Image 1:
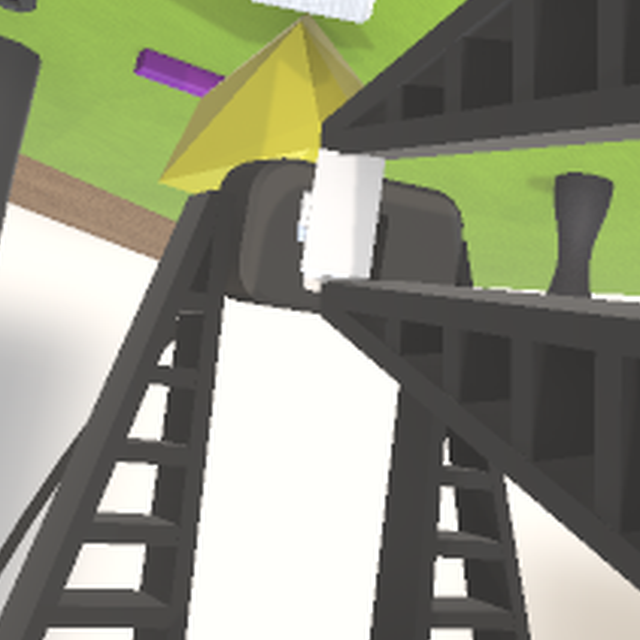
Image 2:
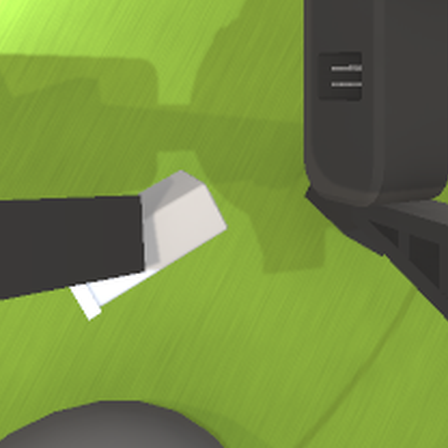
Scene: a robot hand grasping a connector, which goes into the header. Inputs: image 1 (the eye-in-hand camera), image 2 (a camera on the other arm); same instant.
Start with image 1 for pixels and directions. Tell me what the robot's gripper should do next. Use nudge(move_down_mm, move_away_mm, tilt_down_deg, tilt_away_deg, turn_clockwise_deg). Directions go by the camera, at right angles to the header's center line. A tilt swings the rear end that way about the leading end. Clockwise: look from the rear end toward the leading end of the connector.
nudge(0.9, 19.8, 11, 27, -1)
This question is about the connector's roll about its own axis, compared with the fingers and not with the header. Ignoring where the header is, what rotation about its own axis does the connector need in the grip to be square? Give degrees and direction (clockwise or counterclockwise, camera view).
8.2° counterclockwise
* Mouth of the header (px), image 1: (362, 252)
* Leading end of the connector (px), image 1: (337, 245)
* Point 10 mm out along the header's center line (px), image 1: (391, 253)
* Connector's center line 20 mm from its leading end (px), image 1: (342, 218)
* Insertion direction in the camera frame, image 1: [-0.47, -0.01, 0.88]
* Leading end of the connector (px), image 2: (204, 197)
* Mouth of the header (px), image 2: (338, 76)
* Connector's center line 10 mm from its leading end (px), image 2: (148, 230)
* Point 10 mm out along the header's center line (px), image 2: (290, 76)
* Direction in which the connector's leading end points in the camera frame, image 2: [0.80, -0.46, 0.39]
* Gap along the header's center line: 26.7 mm
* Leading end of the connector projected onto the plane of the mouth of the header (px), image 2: (343, 185)
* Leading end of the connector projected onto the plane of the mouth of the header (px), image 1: (264, 242)
